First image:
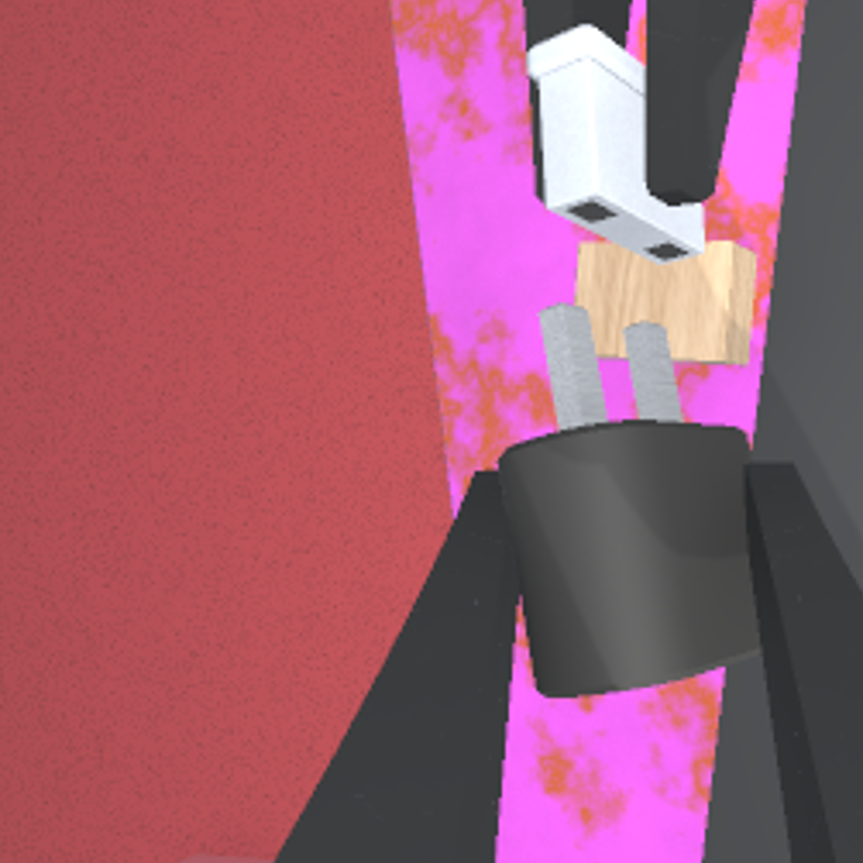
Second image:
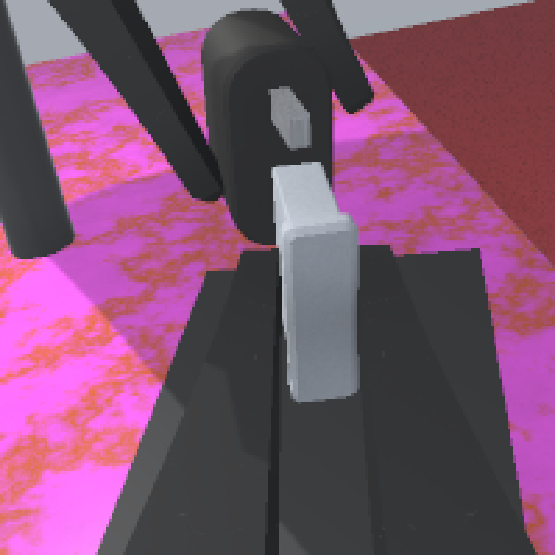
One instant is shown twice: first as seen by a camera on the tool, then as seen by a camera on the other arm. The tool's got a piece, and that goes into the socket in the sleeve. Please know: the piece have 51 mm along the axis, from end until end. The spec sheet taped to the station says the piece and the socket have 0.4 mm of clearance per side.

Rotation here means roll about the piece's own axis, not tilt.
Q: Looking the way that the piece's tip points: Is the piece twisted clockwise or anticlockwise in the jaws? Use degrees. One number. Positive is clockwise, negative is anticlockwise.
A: -31
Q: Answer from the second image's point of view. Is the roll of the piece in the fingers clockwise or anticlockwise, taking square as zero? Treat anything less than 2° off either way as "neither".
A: clockwise
